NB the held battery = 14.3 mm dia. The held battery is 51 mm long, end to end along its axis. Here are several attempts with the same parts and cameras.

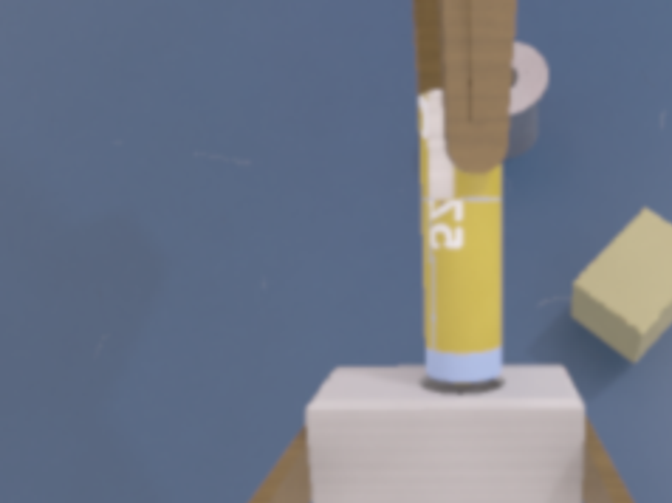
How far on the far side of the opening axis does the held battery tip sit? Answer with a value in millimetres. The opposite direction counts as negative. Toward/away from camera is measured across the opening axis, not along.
0.1
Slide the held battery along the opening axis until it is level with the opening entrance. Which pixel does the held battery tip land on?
(464, 381)
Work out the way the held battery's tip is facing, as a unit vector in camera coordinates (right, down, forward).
[0.02, 0.97, 0.25]

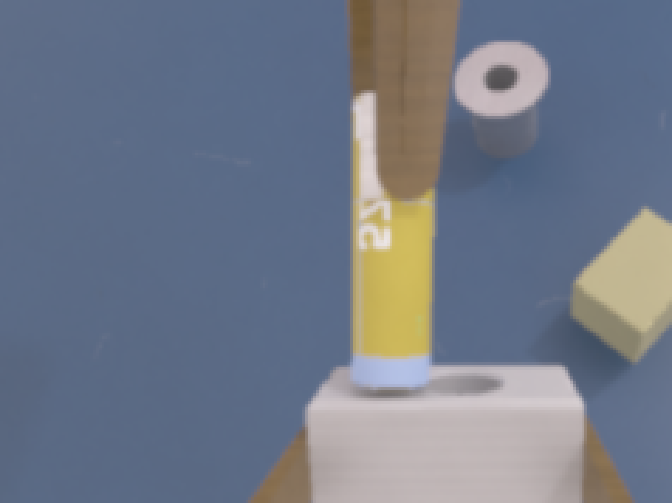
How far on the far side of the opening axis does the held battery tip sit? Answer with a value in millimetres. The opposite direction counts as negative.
-3.8
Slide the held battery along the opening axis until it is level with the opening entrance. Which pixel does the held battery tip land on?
(391, 389)
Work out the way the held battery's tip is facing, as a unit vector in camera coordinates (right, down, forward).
[-0.02, 0.99, 0.14]

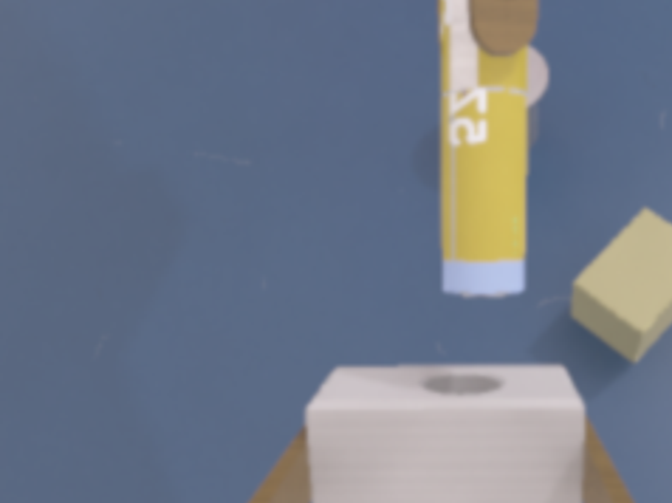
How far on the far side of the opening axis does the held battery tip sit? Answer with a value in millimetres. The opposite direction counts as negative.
-5.3
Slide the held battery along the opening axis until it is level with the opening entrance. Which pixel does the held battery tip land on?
(483, 389)
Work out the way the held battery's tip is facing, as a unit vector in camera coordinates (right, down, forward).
[0.01, 0.98, 0.21]

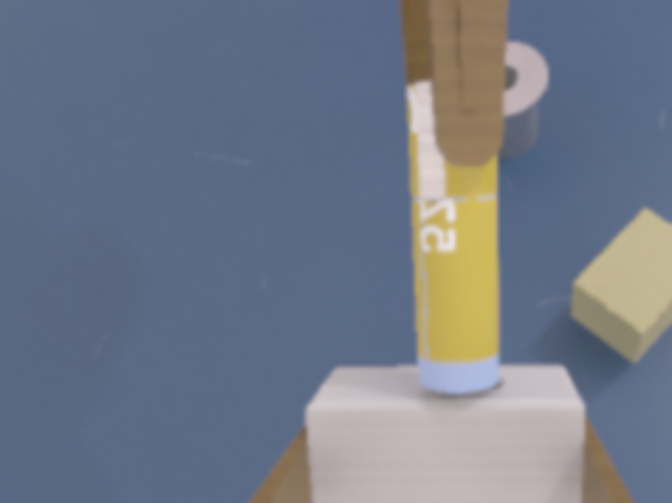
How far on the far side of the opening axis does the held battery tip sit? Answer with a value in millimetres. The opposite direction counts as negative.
-7.3
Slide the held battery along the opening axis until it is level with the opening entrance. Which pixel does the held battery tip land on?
(458, 393)
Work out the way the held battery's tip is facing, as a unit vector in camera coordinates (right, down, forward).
[0.03, 0.96, 0.28]

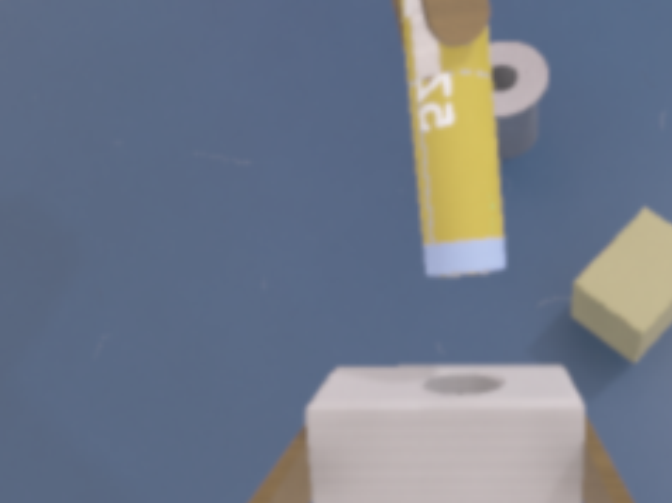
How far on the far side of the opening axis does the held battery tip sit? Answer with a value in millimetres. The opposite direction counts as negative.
-2.5
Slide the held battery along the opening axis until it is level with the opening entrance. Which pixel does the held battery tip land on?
(467, 385)
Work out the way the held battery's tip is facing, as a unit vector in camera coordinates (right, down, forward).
[0.09, 0.98, 0.17]

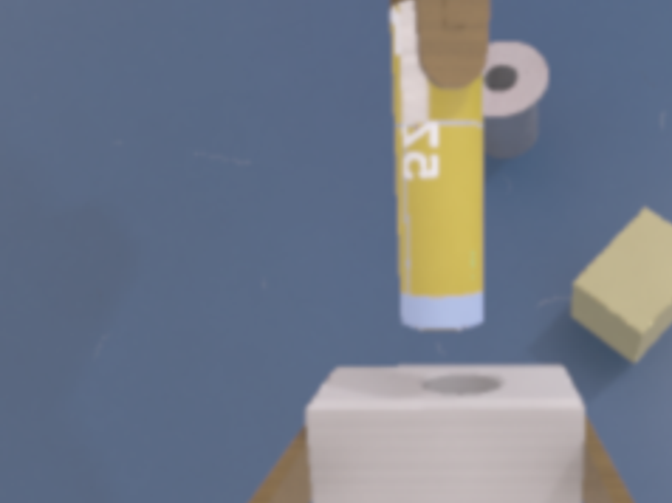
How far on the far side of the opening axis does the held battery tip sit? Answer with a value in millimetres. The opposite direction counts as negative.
-8.2
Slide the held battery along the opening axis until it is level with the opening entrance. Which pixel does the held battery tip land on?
(444, 394)
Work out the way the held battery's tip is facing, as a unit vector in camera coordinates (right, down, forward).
[0.02, 0.97, 0.25]

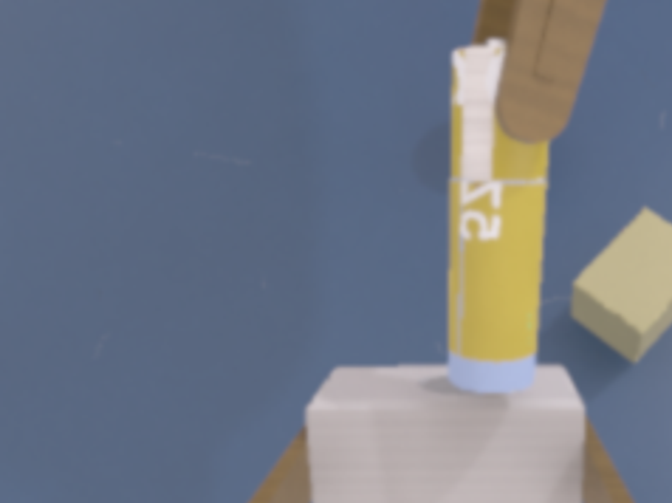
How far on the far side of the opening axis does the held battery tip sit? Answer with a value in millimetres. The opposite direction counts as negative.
-15.9
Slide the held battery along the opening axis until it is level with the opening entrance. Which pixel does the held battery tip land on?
(490, 408)
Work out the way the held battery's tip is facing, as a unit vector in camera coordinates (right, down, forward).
[-0.01, 0.94, 0.33]

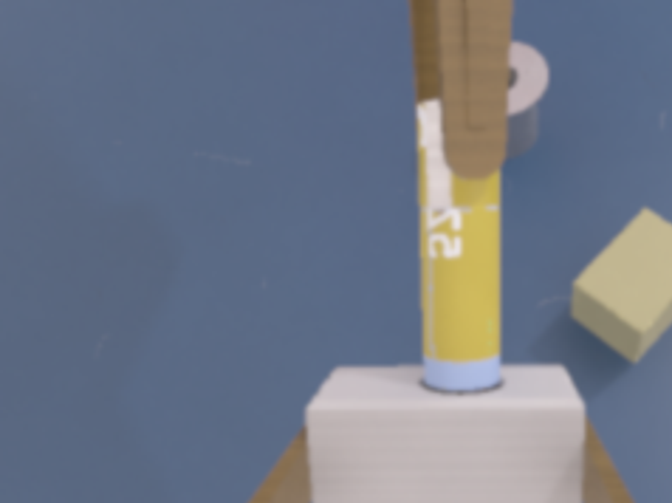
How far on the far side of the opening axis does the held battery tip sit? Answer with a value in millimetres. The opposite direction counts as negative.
0.0
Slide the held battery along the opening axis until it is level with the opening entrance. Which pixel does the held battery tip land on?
(461, 381)
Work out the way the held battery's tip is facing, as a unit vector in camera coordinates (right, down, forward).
[0.02, 0.97, 0.25]
